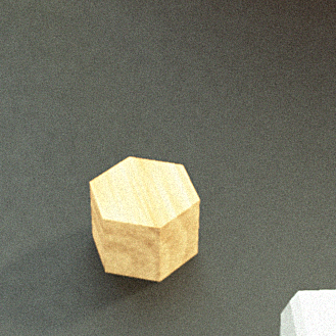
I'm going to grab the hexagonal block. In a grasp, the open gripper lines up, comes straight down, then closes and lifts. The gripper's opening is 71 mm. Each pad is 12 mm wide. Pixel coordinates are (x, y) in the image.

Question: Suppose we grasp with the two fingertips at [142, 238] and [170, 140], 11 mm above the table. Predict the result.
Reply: A finger hits the hexagonal block on the way in.
